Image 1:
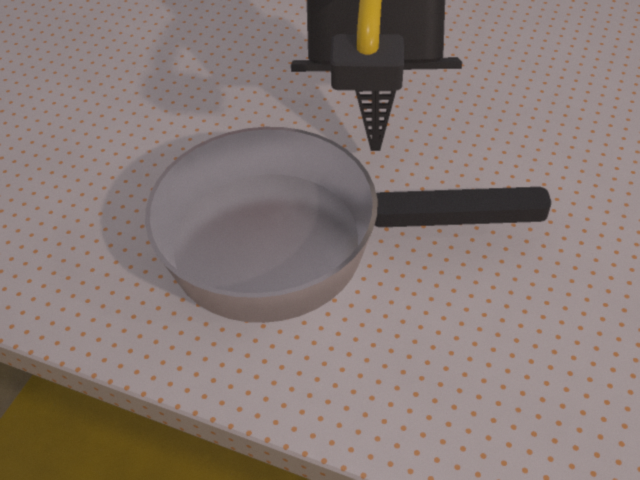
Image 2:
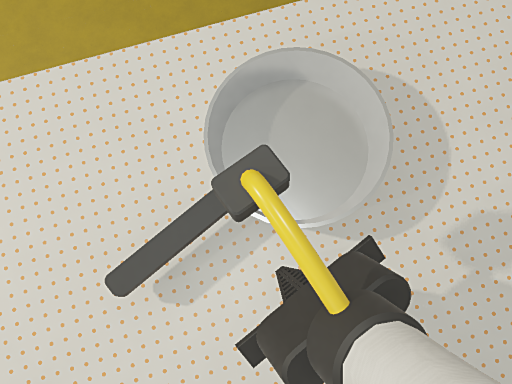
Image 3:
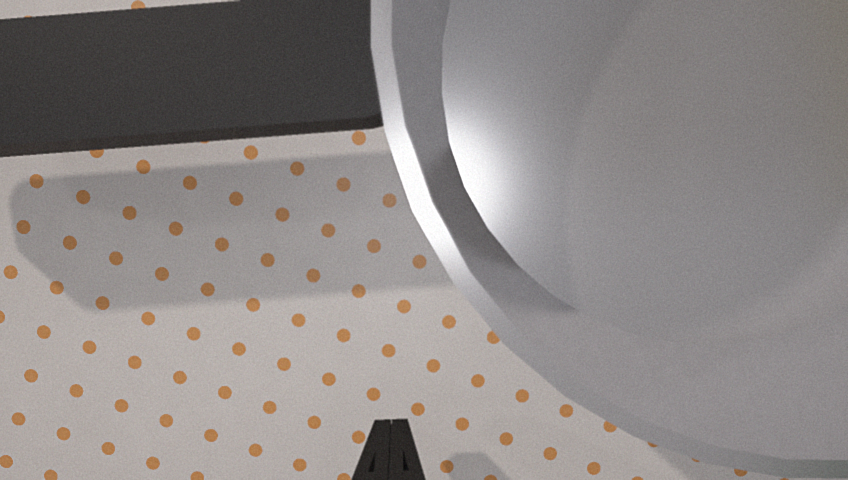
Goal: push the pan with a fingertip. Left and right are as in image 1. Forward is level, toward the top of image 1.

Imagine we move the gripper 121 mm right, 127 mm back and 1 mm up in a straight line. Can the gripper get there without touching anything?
No.
